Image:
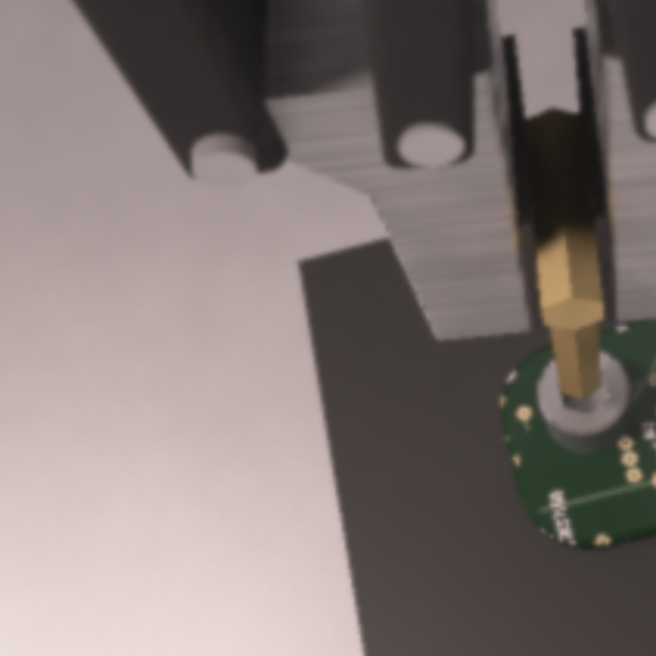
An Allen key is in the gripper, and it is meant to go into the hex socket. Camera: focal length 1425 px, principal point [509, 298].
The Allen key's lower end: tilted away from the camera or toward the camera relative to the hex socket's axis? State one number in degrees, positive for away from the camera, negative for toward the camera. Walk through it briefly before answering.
If it were straight, the Allen key would be seen about 22° from end-on
It's seen about 26° from end-on
Its rear end leans 26 - 22 = 4° away from the camera, so its lower end points toward the camera
Answer: -4

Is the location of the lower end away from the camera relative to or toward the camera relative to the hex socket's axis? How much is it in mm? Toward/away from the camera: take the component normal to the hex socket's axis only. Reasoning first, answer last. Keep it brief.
Lower end at [579, 379], hex socket at [583, 390]
Gap along the axis ≈ 5.7 mm
Pushed straight in, it lands at [584, 396]
Its miss has a component of 6.2 px toward the camera
Scale that way ≈ 7.52 px/mm
Offset = 6.2 / 7.52 = 0.8 mm
Answer: 0.8 mm toward

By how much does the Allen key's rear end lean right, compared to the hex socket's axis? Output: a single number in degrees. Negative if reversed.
4
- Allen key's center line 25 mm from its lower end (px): [569, 277]
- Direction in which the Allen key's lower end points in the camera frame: [0.09, 0.48, 0.87]
